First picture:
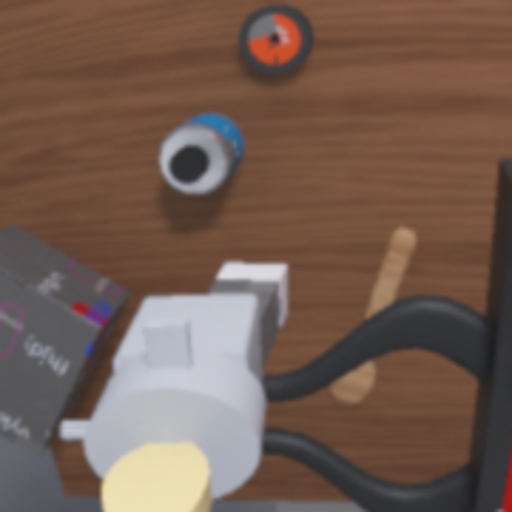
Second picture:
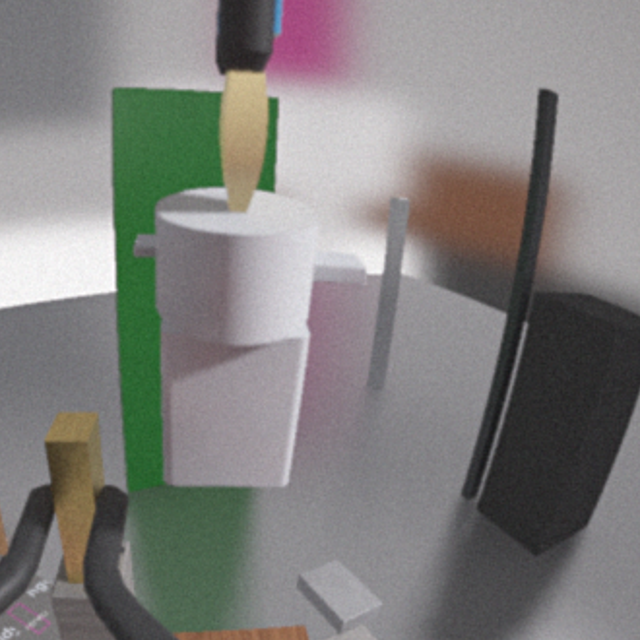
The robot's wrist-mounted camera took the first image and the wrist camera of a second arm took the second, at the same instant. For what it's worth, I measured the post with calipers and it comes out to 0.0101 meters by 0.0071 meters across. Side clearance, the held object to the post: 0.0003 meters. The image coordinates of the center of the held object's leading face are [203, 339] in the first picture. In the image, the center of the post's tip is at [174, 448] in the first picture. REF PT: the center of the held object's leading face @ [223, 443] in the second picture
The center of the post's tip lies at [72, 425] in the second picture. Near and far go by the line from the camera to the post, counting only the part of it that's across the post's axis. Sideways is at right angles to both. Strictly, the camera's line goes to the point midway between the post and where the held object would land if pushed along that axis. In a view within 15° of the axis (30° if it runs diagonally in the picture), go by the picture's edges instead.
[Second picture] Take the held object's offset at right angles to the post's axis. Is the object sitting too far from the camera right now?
No
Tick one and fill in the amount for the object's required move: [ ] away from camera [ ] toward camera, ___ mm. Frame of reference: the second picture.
Away from camera, 11.4 mm
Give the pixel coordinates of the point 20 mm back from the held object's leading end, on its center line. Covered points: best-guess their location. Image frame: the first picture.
[186, 395]
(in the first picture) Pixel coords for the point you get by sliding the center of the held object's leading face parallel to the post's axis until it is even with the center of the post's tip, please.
[206, 334]
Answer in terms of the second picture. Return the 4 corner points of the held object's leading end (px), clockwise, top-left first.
[169, 405], [272, 407], [288, 488], [163, 486]
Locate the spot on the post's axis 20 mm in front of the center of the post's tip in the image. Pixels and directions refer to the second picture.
[60, 309]
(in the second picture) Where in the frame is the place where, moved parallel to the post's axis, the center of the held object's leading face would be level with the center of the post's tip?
[223, 454]
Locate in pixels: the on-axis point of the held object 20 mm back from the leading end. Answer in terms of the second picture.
[230, 318]
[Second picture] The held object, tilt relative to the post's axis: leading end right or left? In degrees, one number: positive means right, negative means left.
0
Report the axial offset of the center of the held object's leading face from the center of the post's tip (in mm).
1.9
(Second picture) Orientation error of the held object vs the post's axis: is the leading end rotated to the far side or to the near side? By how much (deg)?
7° to the far side
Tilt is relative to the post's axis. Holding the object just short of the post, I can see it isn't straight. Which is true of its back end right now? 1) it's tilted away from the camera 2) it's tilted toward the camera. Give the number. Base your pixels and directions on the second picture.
2
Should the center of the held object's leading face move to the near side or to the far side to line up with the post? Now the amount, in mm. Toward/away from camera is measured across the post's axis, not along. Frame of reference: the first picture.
25.8 mm to the far side
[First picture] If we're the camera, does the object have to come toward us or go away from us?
away from us
